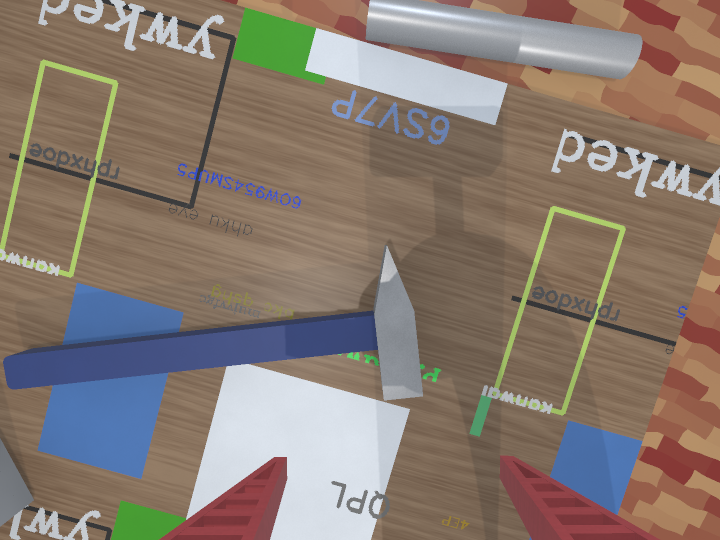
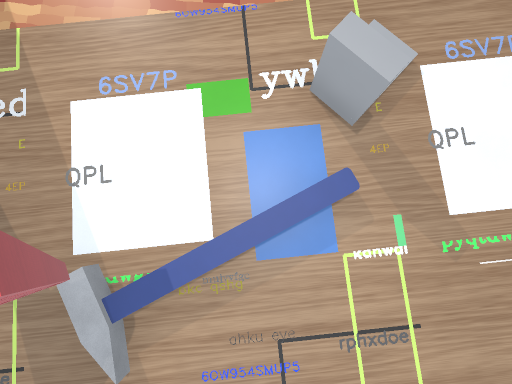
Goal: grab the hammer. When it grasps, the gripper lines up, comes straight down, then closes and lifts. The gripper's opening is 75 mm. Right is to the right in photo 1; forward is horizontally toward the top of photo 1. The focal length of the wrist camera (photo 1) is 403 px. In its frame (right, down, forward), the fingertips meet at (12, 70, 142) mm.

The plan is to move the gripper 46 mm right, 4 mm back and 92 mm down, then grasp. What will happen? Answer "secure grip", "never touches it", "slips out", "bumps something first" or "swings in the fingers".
bumps something first

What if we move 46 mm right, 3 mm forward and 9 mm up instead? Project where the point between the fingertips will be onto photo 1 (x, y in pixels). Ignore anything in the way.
(534, 474)
